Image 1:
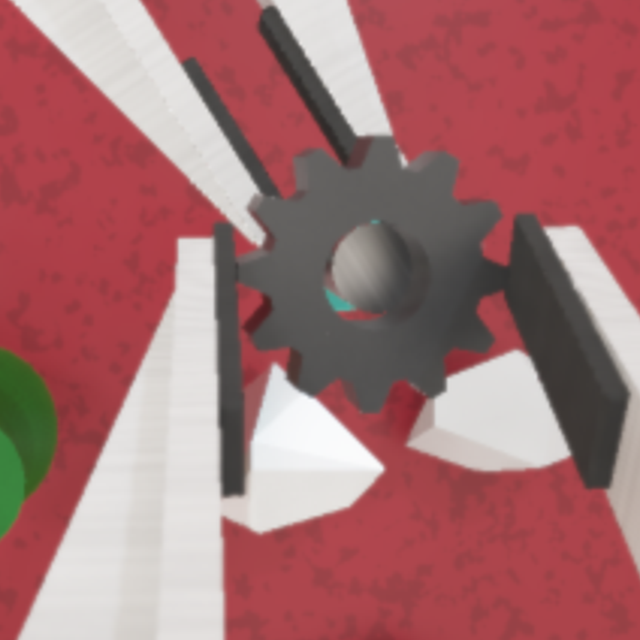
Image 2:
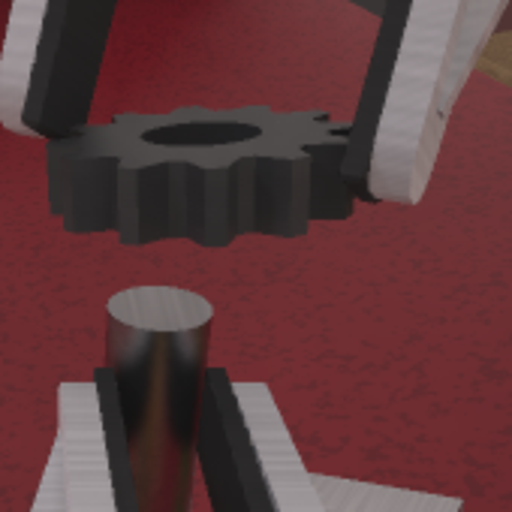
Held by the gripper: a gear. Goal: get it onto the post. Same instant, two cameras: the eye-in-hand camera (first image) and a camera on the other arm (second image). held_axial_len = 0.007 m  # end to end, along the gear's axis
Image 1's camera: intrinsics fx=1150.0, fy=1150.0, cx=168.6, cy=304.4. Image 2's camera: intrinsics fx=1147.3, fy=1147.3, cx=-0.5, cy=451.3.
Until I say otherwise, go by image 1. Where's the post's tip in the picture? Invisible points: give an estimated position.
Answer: (378,268)
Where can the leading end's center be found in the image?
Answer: (361,269)
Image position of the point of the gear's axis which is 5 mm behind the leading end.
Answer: (372,274)
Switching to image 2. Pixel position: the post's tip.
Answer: (159,307)
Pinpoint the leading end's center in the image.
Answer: (200,204)
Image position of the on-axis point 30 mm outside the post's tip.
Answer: (183,23)
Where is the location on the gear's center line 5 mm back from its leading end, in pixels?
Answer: (200,155)
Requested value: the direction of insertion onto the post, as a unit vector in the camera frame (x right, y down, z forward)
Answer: [0.00, 0.84, 0.54]
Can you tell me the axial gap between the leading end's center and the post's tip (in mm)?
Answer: 12.7
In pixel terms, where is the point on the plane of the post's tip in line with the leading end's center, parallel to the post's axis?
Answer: (189,317)
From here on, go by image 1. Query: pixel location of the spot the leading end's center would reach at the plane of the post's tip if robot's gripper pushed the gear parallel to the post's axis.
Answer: (348,265)
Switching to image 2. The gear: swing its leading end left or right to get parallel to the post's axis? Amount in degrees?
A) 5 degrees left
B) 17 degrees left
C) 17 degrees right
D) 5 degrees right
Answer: A
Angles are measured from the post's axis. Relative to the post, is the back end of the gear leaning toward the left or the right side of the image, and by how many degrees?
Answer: Toward the left side, 5 degrees
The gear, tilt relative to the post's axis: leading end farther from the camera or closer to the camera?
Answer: closer
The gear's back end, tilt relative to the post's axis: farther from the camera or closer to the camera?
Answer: farther
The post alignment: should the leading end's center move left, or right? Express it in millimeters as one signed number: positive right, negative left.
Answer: -3.3
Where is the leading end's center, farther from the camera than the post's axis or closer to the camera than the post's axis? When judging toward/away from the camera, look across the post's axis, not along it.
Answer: closer
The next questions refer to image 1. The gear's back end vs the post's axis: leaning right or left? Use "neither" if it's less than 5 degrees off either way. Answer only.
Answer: right
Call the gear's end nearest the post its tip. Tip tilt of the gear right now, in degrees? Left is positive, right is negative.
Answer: +7°
